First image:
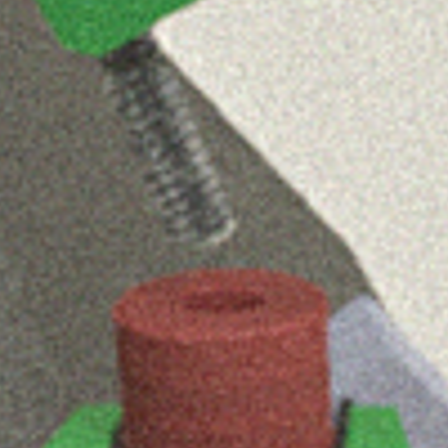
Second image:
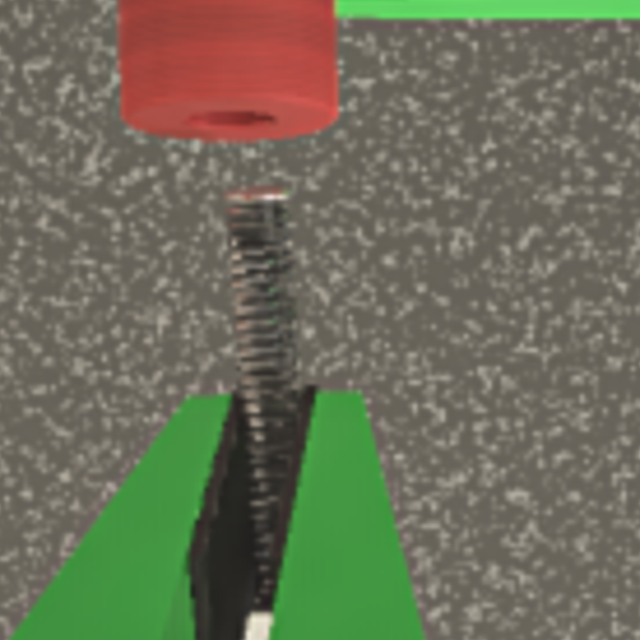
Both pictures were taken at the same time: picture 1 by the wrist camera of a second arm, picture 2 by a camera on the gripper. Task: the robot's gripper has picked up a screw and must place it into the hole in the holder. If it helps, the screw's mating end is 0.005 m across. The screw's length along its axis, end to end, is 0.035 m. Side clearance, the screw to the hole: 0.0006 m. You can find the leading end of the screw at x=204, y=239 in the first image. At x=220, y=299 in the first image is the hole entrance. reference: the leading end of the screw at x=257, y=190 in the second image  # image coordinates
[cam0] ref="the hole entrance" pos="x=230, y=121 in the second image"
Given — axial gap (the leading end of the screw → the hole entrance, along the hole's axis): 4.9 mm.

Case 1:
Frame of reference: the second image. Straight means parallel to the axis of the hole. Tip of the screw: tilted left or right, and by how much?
Left by 2°
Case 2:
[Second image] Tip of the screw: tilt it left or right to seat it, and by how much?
Right by 2°
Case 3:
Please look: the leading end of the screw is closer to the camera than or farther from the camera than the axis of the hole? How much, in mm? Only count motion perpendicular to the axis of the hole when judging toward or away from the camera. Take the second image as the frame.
farther, 0.6 mm
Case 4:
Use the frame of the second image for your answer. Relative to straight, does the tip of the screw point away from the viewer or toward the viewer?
toward
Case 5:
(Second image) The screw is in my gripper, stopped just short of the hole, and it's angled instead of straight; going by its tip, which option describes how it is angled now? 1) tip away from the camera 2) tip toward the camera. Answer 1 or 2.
2
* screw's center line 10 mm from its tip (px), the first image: x=149, y=104
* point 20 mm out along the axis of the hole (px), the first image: x=202, y=11
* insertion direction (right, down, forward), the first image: [0.02, 0.87, 0.49]
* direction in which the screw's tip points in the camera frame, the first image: [0.33, 0.82, 0.48]
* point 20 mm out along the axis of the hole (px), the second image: x=236, y=401
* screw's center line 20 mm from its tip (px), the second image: x=274, y=459
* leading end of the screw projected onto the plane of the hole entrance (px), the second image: x=255, y=122
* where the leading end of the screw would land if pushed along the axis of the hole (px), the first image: x=208, y=307
